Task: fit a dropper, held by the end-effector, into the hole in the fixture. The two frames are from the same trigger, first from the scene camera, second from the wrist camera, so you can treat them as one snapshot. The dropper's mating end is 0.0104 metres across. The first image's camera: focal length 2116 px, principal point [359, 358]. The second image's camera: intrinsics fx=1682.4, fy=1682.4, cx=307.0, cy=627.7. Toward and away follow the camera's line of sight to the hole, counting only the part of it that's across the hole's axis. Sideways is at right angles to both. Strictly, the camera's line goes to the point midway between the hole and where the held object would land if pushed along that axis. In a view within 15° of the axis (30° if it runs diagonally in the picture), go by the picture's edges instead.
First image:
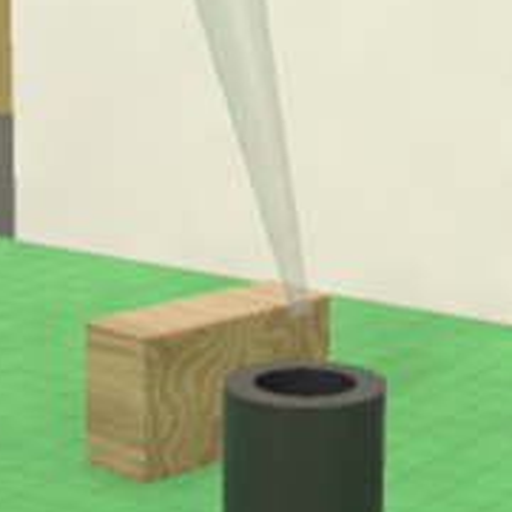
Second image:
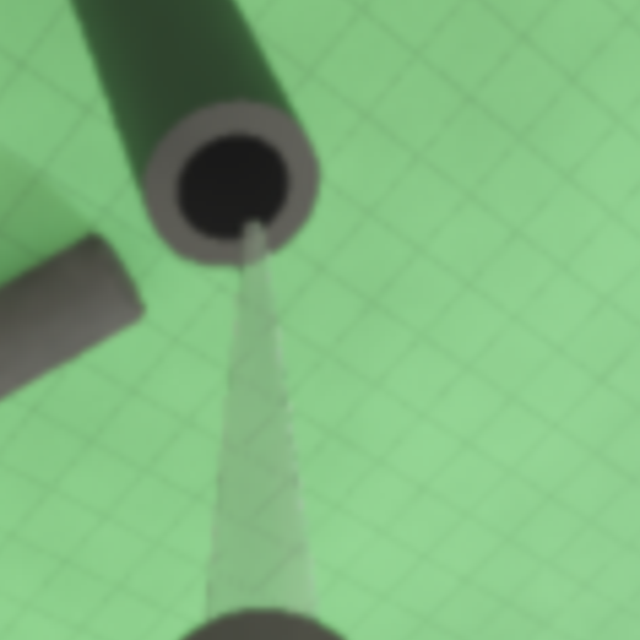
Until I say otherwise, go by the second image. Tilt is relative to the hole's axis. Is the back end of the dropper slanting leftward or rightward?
It slants leftward.

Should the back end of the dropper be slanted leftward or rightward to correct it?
It should be slanted rightward.

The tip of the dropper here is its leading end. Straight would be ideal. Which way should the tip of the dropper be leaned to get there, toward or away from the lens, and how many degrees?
Away from the lens, 7°

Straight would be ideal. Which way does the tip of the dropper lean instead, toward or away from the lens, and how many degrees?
Toward the lens, 7°

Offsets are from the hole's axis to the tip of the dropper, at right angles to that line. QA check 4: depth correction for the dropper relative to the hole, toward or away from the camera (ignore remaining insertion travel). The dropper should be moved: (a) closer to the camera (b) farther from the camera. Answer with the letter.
a

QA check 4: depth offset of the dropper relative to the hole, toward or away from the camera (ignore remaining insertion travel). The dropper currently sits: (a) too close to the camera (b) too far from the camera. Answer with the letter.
b

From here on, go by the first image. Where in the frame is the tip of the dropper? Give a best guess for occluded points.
[301, 314]

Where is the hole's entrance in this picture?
[305, 382]

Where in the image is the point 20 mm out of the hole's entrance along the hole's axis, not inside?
[307, 213]

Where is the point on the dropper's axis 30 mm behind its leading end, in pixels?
[243, 56]

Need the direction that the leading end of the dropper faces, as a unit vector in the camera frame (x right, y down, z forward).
[0.22, 0.97, 0.11]

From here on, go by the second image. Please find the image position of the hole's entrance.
[233, 188]

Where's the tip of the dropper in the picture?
[253, 231]

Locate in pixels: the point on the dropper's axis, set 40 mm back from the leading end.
[259, 540]

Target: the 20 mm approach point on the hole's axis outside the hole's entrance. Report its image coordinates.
[276, 286]

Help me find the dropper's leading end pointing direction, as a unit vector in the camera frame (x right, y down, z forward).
[-0.03, -0.81, 0.58]

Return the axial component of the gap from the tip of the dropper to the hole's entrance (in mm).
8.2 mm

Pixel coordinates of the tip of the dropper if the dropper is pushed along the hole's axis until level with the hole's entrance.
[236, 192]

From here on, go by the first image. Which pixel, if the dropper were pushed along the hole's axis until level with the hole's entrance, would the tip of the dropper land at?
[300, 383]
